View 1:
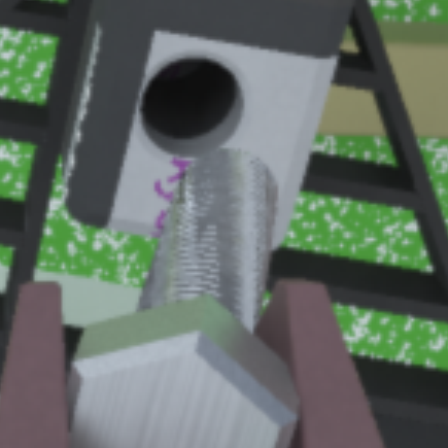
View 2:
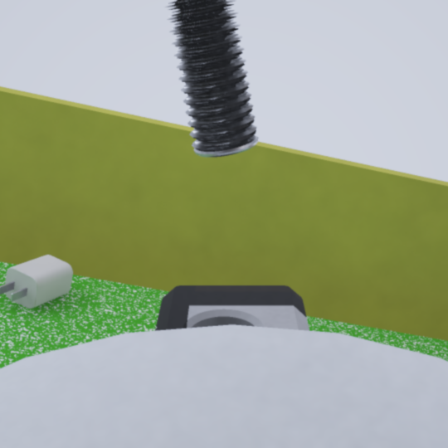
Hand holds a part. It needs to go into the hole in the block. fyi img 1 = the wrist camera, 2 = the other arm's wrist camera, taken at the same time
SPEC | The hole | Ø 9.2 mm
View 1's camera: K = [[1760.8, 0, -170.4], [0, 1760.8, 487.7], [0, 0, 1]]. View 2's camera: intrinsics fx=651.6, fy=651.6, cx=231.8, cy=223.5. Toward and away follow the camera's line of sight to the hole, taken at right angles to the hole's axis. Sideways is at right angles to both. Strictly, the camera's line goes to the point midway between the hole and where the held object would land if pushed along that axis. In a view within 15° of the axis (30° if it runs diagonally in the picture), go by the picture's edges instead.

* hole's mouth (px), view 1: (192, 110)
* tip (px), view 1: (225, 196)
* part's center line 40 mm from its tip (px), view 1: (176, 411)
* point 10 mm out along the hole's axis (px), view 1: (202, 143)
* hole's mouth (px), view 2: (223, 328)
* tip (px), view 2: (226, 147)
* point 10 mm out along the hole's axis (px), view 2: (223, 258)
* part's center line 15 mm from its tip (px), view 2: (202, 16)
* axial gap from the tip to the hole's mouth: 24 mm
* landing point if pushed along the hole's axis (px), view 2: (226, 327)
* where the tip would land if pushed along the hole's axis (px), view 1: (198, 108)
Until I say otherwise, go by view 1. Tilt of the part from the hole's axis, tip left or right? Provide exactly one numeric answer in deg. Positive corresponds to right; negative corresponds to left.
+9
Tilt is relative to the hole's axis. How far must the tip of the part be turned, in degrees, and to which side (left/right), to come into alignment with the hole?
9 degrees, left
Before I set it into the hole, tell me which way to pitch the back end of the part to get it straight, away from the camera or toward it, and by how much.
Away from the camera by 4°
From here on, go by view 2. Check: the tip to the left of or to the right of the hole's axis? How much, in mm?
0 mm
